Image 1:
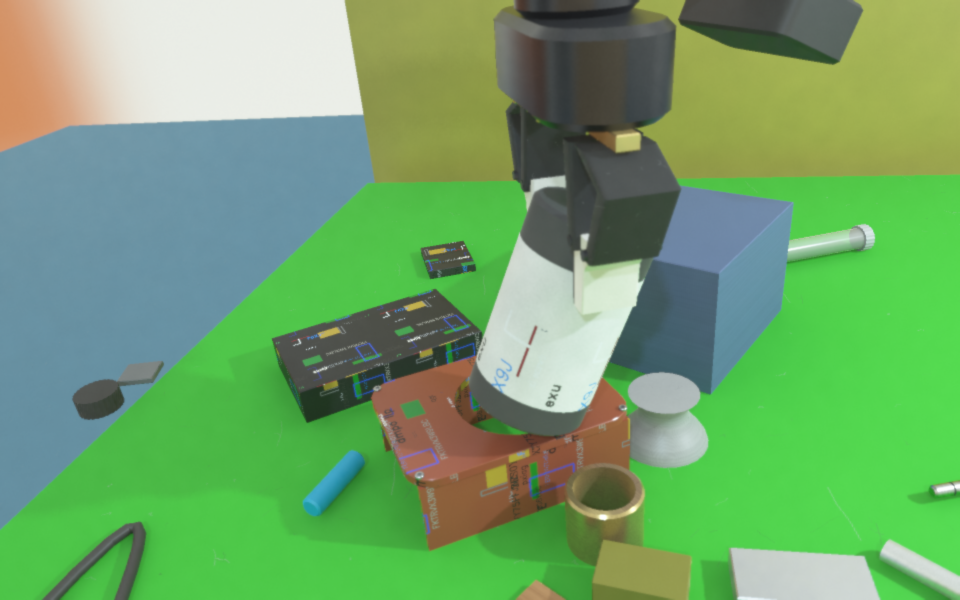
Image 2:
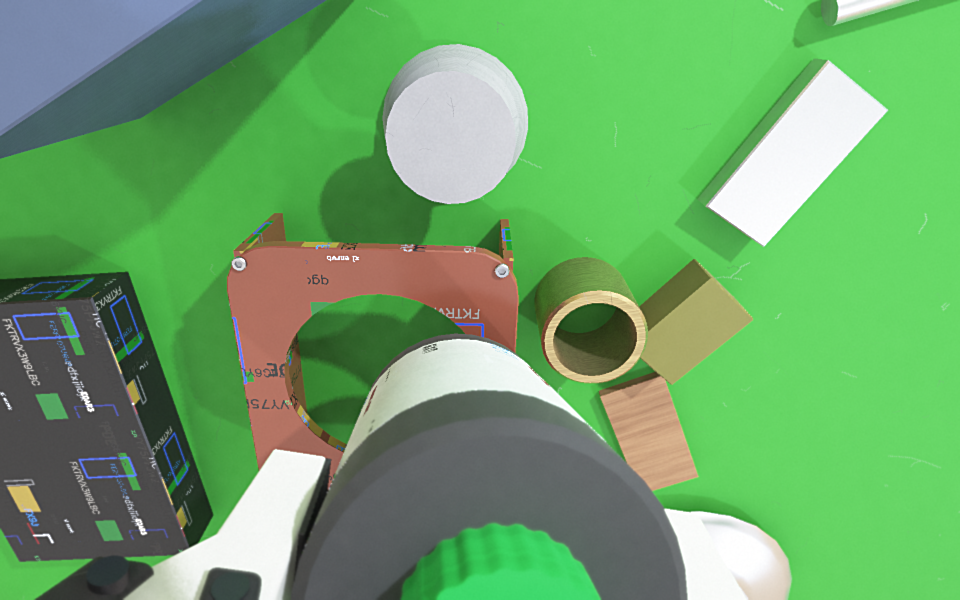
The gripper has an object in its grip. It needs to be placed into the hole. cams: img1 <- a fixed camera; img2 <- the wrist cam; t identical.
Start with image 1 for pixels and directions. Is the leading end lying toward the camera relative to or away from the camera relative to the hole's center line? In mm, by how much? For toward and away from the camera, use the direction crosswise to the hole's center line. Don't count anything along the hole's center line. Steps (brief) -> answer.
Image 1: leading end at (524, 400), hole at (516, 394)
Image 2: leading end at (456, 425), hole at (384, 384)
Let g be the gap along the axis, d the offset away from image 1's camera, and s the offset to the right in image 1
s ≈ 4.0 mm
In image 1 it looks -3.0 mm out along the axis: 0.81 g + 0.58 d = -3.0
In image 2 it looks 24.6 mm across the axis (right is positive): -0.99 d + 0.11 s = 24.6
Solving: g = 13.8 mm, d = -24.4 mm
So: 24.4 mm toward

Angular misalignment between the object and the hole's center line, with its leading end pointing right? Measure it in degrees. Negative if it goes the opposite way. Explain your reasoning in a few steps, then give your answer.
Leading end at (524, 400)
50 mm back along its center line: (559, 311)
If it were straight, that would be at (517, 310)
The difference has a component of 42.0 px right
At about 2.21 px/mm, that's 42.0 / 2.21 = 19.0 mm
Its rear end leans asin(19.0 / 50) = 22° that way, so its leading end points left
So: -22

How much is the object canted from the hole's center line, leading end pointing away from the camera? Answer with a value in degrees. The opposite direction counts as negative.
-3
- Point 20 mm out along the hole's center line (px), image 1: (513, 362)
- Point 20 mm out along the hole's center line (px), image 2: (374, 422)
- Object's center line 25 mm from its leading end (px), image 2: (462, 451)
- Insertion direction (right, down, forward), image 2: [0.01, -0.43, 0.90]
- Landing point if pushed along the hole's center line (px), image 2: (458, 399)
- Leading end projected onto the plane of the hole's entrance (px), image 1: (526, 423)

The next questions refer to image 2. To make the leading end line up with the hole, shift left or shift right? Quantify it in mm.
24.6 mm left

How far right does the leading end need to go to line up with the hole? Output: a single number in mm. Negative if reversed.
-24.6
